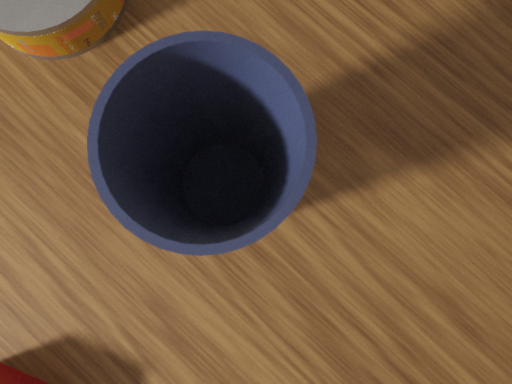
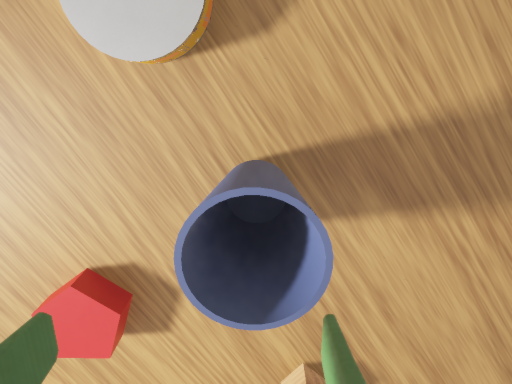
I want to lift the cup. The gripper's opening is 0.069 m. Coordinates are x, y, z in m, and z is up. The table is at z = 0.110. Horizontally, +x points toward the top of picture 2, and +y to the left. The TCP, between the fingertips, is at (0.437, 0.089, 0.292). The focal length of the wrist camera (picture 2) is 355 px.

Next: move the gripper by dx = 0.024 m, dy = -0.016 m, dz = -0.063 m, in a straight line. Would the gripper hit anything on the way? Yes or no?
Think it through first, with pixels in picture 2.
Path of the gripper's tip: (188, 334) to (255, 180)
Height above the table: 0.182 m to 0.118 m
Nothing is in the way.
Answer: No

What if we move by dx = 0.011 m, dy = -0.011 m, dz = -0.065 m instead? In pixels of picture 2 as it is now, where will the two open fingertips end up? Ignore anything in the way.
(161, 208) and (324, 209)

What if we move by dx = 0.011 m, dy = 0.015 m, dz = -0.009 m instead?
(14, 276) and (264, 277)
